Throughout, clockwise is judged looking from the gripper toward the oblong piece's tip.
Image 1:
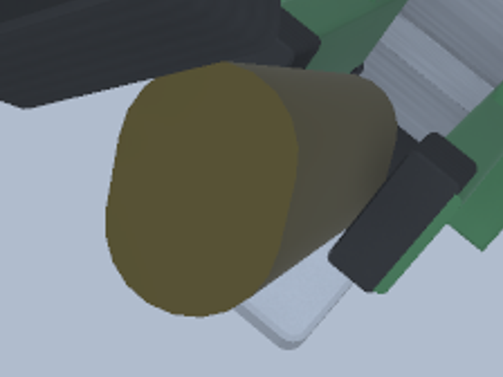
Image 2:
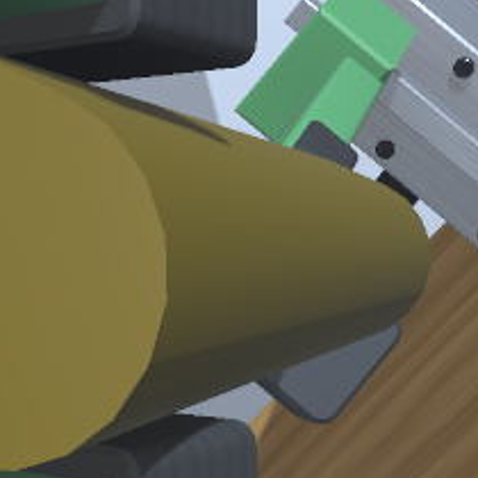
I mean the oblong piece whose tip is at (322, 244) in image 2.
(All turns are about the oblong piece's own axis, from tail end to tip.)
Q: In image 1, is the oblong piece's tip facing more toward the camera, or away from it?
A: Toward
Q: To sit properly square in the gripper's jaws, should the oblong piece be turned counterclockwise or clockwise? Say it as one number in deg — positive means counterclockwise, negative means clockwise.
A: 25
